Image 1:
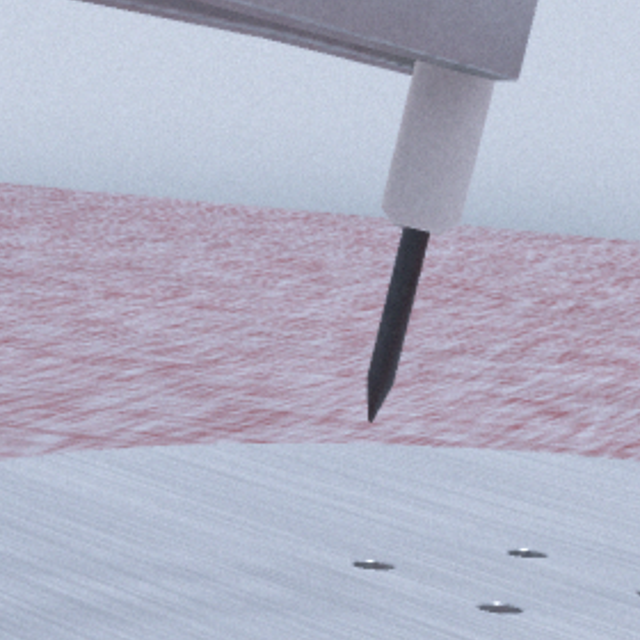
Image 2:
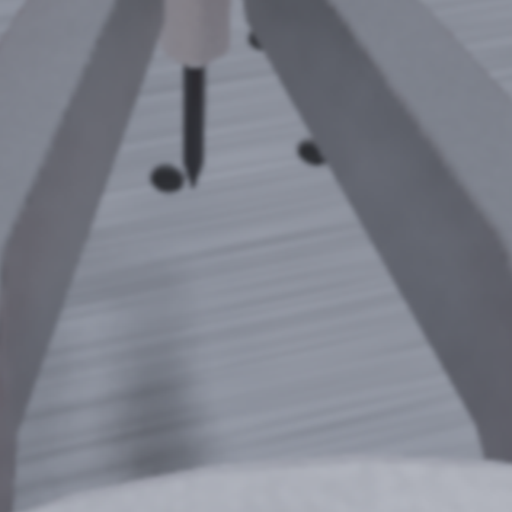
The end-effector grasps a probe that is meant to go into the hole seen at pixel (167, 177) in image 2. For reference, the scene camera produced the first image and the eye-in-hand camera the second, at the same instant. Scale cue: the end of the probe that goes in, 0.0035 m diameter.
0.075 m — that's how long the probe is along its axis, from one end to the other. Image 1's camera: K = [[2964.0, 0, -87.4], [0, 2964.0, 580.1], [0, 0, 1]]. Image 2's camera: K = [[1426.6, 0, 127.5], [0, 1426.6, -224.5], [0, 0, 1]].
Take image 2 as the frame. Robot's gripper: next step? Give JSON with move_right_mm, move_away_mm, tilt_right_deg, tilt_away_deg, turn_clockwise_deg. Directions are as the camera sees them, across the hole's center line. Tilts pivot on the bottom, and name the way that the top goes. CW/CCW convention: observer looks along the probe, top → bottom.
{"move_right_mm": -4.3, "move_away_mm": 20.6, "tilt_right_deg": 6, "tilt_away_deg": -11, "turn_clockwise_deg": 0}
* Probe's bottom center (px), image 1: (370, 422)
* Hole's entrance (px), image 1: (500, 608)
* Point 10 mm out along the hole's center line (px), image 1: (507, 533)
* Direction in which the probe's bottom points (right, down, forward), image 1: [-0.22, 0.97, 0.09]
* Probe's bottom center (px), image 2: (193, 188)
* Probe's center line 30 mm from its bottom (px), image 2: (194, 25)
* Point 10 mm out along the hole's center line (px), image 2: (172, 140)
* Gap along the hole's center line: 25 mm
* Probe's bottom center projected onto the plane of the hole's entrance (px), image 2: (179, 283)
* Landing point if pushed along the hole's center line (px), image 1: (354, 611)
